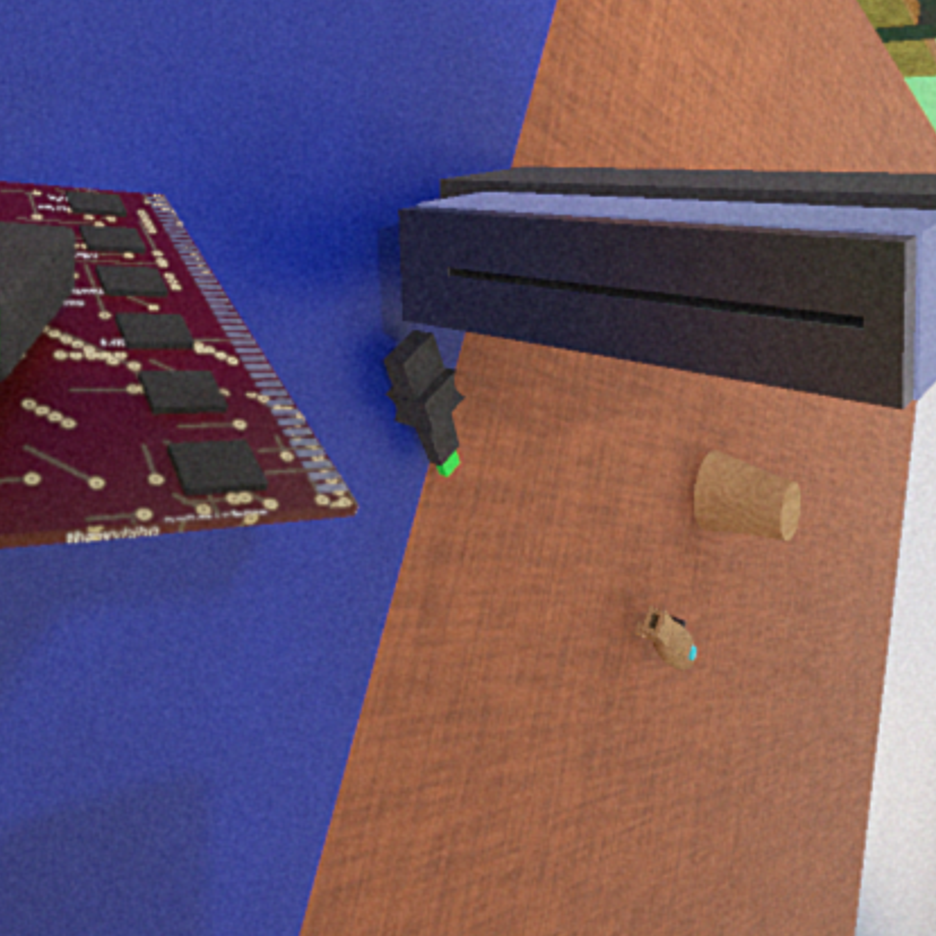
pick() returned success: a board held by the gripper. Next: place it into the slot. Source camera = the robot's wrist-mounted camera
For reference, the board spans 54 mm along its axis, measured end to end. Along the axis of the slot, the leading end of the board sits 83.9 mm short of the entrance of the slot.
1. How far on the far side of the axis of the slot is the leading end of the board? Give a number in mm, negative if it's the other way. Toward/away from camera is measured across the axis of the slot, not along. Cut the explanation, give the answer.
13.4
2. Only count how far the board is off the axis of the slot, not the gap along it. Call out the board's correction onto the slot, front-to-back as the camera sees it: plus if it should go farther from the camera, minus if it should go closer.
-13.4 mm
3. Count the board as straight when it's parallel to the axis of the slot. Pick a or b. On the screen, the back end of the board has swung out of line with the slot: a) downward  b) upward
b
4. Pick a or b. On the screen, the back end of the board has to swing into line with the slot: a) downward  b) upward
a
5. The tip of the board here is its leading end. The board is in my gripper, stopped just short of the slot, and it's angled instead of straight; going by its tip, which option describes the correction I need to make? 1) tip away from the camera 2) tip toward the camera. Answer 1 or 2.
1
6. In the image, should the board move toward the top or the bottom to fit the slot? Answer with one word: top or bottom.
bottom
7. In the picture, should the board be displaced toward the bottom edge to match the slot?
Yes
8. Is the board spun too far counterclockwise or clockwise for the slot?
Clockwise
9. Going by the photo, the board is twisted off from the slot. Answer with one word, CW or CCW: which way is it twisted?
CW
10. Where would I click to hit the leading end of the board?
(235, 313)
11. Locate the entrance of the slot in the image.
(620, 293)
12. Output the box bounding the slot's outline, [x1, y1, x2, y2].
[454, 268, 851, 326]
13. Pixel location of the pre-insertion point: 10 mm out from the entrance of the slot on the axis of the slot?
(595, 302)
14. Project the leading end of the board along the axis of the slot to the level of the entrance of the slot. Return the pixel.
(539, 236)
